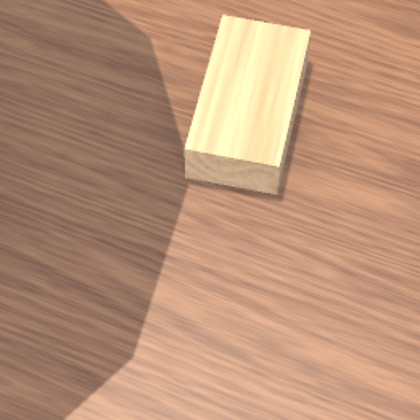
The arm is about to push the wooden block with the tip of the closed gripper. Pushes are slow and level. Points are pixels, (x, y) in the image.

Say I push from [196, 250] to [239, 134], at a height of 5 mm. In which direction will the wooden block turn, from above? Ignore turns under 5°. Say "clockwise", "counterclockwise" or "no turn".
no turn
